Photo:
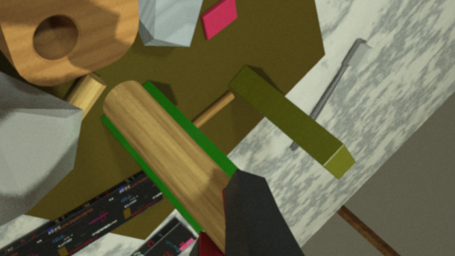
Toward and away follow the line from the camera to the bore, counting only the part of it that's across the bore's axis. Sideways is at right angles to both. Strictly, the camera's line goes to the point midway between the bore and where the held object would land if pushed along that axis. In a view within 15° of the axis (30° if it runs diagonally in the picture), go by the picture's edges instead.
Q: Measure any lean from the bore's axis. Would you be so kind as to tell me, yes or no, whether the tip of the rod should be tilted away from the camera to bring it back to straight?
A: Yes
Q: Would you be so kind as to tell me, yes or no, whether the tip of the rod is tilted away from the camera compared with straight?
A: No
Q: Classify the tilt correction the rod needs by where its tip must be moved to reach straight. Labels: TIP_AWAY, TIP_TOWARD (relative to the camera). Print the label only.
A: TIP_AWAY
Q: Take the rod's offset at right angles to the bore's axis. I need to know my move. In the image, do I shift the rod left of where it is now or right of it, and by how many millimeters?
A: Left of it, 2 mm
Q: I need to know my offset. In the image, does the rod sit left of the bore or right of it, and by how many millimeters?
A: Right of it, 2 mm
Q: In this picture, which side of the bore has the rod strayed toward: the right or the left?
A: It has strayed toward the right.
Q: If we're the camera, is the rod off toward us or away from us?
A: away from us
